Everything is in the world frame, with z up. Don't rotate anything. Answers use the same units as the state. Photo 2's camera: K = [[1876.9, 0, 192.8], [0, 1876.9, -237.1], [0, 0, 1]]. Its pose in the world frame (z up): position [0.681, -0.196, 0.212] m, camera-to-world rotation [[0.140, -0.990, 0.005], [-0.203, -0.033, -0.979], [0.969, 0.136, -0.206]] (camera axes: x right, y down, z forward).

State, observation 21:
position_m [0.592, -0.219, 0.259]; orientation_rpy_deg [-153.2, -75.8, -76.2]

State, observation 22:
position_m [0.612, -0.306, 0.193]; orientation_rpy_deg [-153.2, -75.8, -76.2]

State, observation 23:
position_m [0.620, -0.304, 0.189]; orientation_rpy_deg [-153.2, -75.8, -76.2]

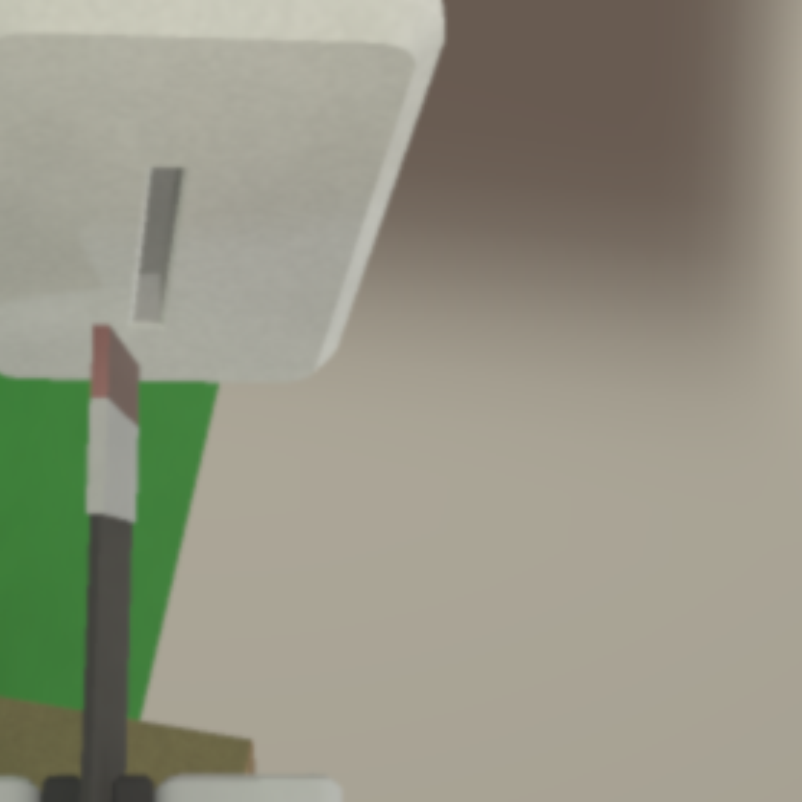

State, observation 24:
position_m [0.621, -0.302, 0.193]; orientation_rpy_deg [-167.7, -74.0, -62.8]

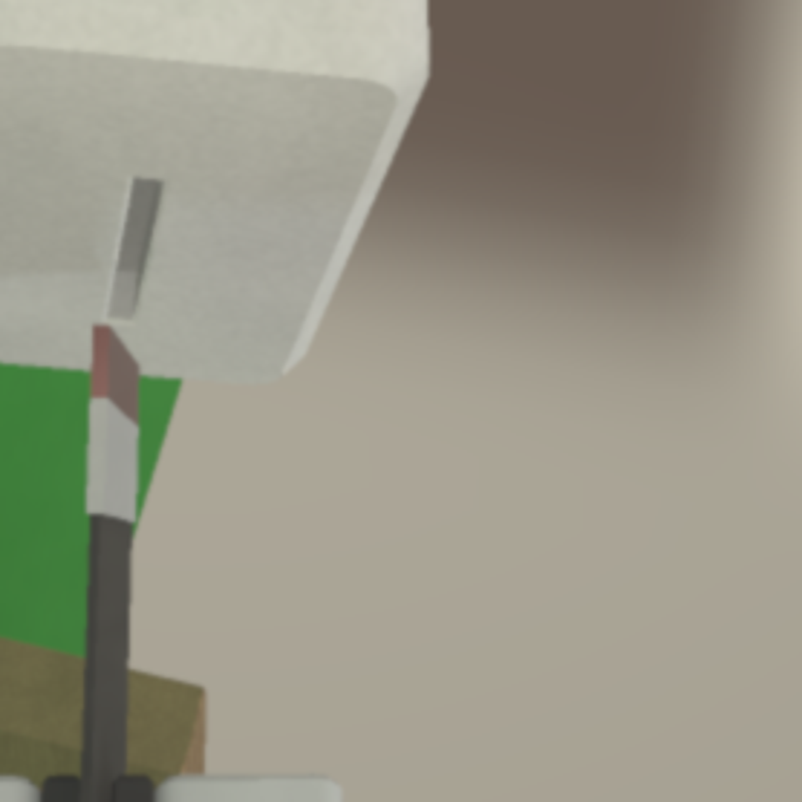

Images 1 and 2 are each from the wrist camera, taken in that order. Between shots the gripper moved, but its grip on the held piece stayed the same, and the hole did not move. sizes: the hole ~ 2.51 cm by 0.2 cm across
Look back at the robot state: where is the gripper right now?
[0.621, -0.302, 0.193]
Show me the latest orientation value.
[-167.7, -74.0, -62.8]
